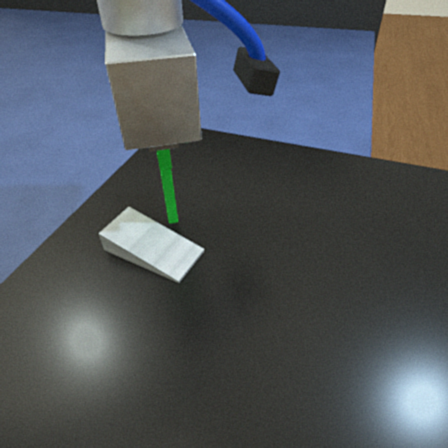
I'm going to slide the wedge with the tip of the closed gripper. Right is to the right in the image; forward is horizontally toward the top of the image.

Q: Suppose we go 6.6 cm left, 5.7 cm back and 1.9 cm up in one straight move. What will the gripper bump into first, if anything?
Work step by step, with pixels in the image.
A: Path of the gripper's tip: (172, 214) to (96, 240)
Height above the table: 1.1 cm to 3.0 cm
After 1.0 cm, a finger hits the wedge at (162, 225).
Answer: The wedge
